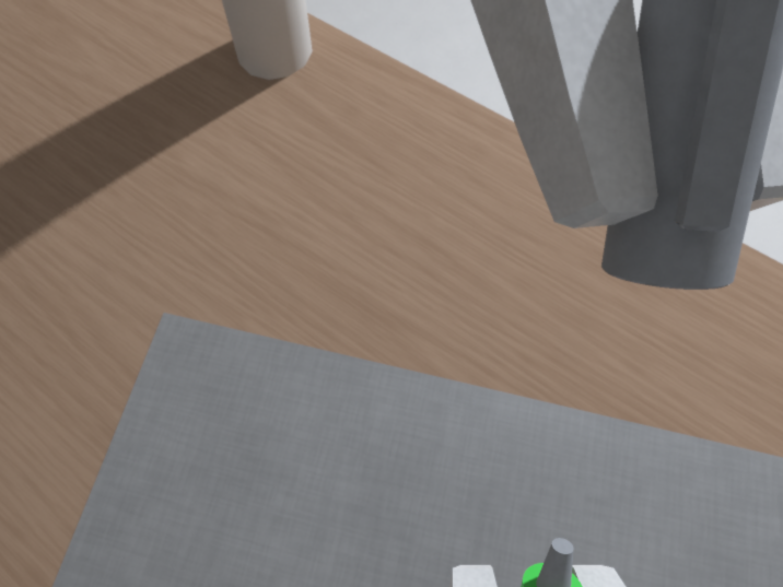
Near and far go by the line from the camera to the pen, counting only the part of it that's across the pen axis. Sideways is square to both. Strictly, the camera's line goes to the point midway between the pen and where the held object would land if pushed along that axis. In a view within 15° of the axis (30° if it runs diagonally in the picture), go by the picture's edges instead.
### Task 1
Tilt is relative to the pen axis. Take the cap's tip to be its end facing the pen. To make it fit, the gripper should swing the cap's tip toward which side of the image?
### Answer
Left
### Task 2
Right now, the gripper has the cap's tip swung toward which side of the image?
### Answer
Right
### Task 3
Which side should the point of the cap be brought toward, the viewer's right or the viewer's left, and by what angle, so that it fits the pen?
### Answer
The viewer's left, 3.2°
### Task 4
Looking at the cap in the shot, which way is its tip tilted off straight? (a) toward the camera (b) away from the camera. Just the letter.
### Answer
a
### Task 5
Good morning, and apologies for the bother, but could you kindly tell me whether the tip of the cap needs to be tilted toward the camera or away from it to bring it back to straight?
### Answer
Away
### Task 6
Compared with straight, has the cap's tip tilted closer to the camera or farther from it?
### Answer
Closer to the camera.
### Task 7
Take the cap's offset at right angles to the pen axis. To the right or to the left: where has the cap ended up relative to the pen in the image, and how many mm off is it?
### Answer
To the right, 3.7 mm
